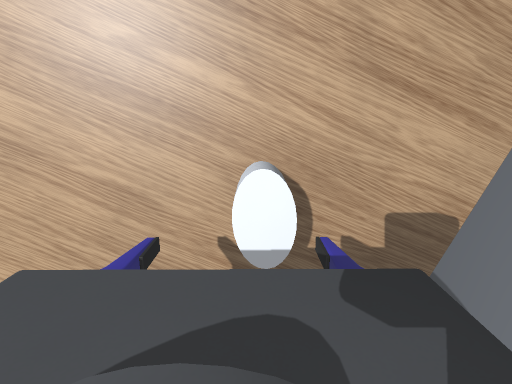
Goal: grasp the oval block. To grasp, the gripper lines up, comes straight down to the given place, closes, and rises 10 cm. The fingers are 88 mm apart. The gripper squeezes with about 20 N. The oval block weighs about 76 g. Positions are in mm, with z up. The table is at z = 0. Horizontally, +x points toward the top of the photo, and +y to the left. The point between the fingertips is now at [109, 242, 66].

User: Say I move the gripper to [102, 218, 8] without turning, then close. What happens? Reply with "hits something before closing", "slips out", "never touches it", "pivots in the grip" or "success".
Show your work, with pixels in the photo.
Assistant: Open fingertips: [215, 221] and [330, 221]
Their height above the table: 8 mm
Way in: clear.
The fingers overlap it by 28 mm from their tips.
Width at the pads: 41 mm
Once gripped, the pads press on it about 5° from head-on.
Weight: about 76 g
Center of mass: [263, 212], 10 mm horizontally from the middle of where it's gripped
The pads can hold that.
Answer: success
